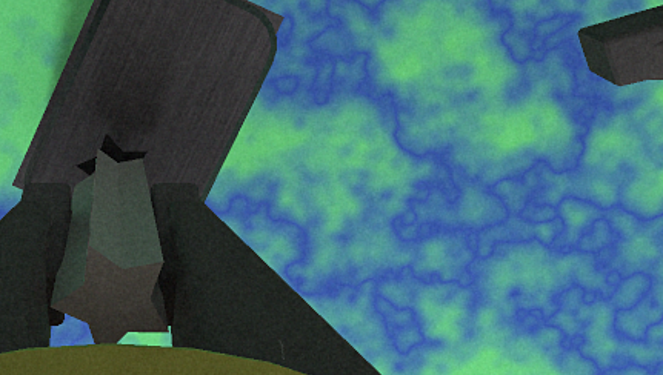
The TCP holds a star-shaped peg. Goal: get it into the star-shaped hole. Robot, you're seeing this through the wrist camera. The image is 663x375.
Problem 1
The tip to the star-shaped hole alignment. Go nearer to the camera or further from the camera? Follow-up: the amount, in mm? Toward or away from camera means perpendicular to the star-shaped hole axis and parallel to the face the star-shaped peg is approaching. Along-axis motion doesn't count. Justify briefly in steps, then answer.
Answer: Tip at (112,182), star-shaped hole at (113,170)
Gap along the axis ≈ 9.5 mm
Pushed straight in, it lands at (113,169)
Its miss has a component of 0.0 px nearer to the camera
Scale that way ≈ 4.33 px/mm
Offset = 0.0 / 4.33 = 0.0 mm
Final answer: 0.0 mm
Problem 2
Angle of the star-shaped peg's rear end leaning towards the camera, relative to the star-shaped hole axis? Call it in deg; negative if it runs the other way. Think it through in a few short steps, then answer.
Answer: If it were straight, the star-shaped peg would be seen about 18° from end-on
It's seen about 18° from end-on
Its rear end leans 18 - 18 = 0°
Final answer: 0
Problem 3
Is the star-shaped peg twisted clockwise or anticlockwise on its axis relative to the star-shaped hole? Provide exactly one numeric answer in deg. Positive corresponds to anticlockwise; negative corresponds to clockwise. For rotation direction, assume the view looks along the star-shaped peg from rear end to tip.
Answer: +11
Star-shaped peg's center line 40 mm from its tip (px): (114,277)
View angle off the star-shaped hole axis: 16°
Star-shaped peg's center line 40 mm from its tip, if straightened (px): (107,273)
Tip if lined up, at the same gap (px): (113,183)
